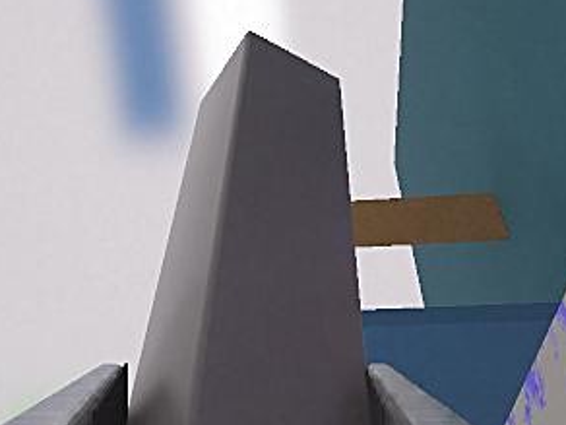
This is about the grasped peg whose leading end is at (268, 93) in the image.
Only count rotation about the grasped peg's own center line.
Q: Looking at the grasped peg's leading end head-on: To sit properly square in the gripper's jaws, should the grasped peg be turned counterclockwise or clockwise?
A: Clockwise

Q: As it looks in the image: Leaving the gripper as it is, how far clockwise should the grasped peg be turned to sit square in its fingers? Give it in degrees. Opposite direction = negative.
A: -31

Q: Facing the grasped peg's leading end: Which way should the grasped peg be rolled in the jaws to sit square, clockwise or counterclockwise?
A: Clockwise

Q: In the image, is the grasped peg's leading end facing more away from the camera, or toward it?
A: Away
